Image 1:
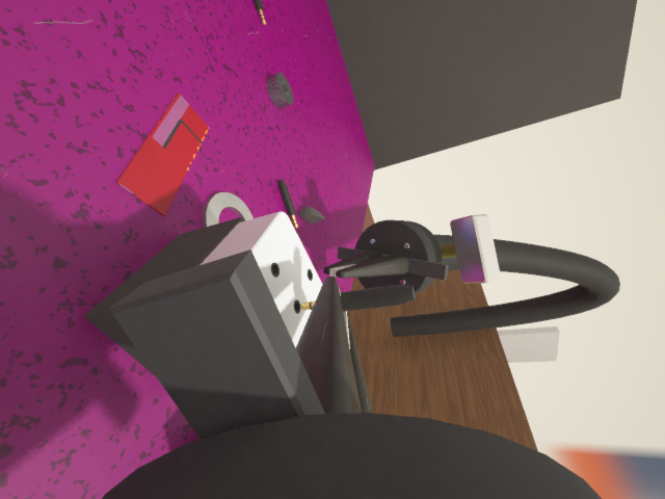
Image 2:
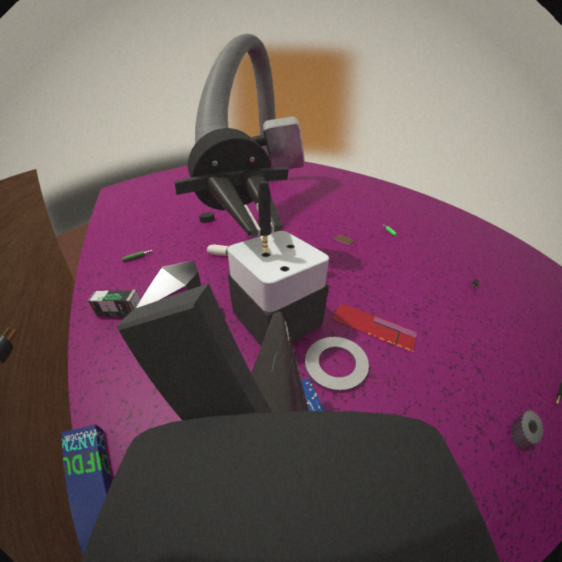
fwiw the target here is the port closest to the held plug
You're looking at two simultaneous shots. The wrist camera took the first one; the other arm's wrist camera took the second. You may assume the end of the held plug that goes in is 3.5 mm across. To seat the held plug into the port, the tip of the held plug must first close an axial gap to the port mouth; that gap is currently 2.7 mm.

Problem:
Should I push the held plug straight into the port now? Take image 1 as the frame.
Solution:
Yes. It's lined up and straight, so push it straight in.
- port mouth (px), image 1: (297, 306)
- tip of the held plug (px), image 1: (302, 306)
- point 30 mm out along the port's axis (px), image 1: (359, 299)
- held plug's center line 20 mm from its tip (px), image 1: (343, 301)
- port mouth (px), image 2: (265, 254)
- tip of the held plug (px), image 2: (265, 251)
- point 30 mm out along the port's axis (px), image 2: (265, 215)
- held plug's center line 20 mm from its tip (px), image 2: (264, 225)
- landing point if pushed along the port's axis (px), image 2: (265, 254)
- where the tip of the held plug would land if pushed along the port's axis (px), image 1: (297, 307)
